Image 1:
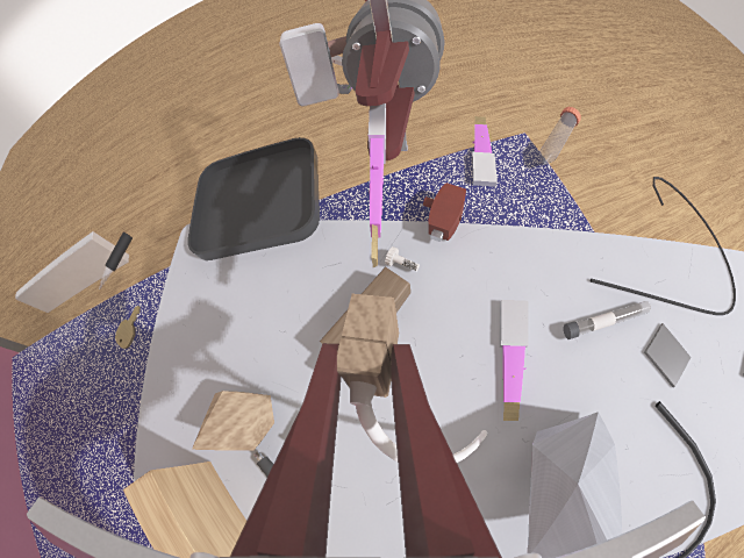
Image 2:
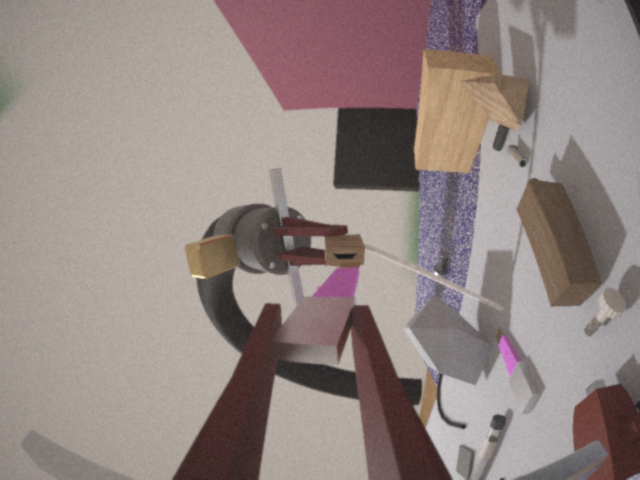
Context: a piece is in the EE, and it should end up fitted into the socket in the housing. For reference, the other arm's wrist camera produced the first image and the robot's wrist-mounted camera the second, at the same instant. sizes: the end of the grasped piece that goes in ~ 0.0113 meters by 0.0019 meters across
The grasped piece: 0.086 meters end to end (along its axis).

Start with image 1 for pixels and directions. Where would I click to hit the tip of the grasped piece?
(374, 262)
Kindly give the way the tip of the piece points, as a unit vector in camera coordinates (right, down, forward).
[-0.02, 0.95, -0.31]
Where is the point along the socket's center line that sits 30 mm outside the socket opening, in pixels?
(391, 243)
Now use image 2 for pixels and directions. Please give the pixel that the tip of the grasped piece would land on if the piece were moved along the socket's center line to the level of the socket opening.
(348, 248)
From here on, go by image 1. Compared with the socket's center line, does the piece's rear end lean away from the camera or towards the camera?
Towards
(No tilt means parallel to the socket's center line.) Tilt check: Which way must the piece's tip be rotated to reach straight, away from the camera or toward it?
The tip must be rotated 13.7° toward the camera.
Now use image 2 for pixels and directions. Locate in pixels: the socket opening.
(345, 256)
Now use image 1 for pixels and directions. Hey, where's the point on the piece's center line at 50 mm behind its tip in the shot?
(377, 154)
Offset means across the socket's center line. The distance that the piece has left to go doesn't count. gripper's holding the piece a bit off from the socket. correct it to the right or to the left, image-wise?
to the right
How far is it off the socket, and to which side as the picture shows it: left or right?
4.7 mm to the left
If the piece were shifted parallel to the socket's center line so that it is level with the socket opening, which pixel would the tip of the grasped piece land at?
(362, 315)
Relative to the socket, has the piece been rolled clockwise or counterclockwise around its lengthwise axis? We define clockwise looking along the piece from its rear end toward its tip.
Counterclockwise
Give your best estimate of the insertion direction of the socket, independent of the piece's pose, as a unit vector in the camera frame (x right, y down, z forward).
[-0.18, 0.83, -0.53]
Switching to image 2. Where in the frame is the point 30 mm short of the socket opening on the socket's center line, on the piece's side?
(349, 279)
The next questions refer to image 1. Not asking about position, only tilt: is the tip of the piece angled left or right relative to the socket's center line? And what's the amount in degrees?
Right, 10.2°
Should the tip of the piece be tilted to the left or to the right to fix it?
The tip should be tilted to the left.
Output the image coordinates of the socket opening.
(377, 314)
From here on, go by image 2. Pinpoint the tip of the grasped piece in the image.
(351, 263)
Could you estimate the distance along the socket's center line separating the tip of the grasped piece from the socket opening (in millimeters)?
21.9 mm
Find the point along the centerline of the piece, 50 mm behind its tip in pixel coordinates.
(331, 302)
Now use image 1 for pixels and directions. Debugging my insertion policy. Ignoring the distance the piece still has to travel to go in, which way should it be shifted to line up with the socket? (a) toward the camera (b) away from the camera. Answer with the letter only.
a
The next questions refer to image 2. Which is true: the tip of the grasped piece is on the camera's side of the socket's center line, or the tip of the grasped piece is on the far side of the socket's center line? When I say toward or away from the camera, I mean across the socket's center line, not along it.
Camera's side
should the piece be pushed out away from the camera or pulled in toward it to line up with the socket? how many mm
pushed out away from the camera, 4.7 mm
